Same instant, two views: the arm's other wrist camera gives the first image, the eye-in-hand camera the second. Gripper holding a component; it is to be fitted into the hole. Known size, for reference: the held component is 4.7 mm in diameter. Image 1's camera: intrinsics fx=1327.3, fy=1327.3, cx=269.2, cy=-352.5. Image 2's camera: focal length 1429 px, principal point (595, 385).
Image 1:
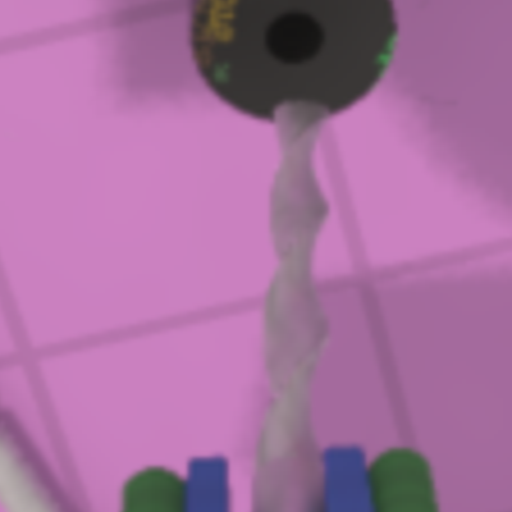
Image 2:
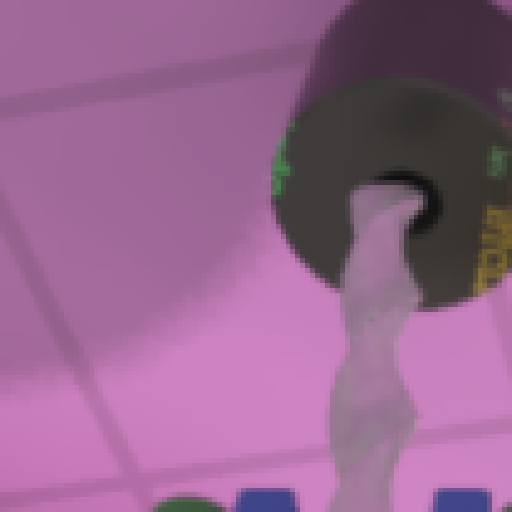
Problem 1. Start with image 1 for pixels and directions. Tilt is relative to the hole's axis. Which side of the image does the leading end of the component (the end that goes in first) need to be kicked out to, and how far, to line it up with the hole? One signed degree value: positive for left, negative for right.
5°
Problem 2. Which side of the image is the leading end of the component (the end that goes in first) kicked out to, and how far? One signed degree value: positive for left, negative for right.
-5°
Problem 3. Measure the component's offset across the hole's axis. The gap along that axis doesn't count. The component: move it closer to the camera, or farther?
Closer
